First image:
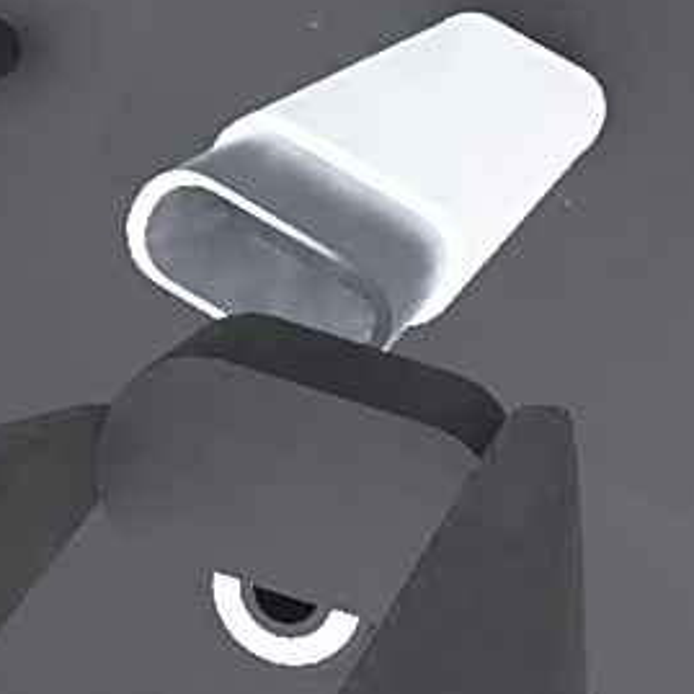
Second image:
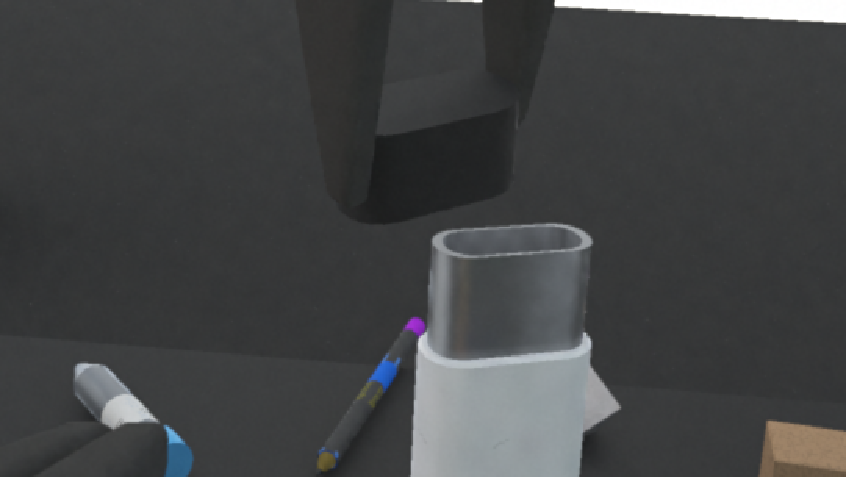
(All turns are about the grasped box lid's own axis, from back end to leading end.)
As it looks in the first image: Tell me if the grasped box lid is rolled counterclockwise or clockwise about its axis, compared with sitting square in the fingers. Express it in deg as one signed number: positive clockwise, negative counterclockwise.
17.1
